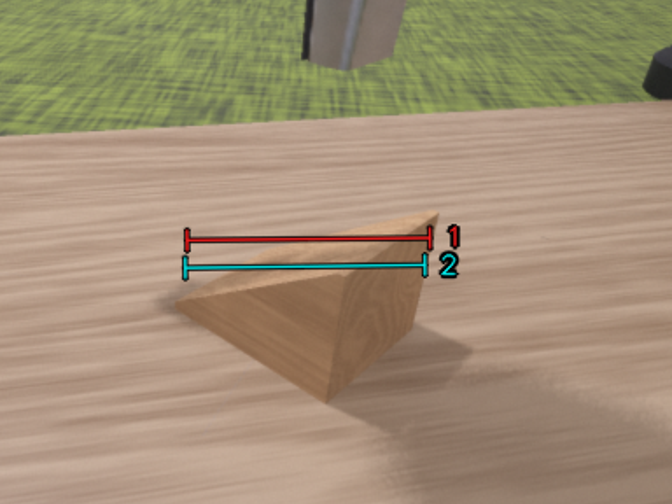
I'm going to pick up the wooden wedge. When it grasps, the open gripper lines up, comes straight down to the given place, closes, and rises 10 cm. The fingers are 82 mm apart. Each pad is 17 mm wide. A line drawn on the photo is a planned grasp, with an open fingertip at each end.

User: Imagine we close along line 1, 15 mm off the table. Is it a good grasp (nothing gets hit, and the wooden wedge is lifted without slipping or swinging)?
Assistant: No
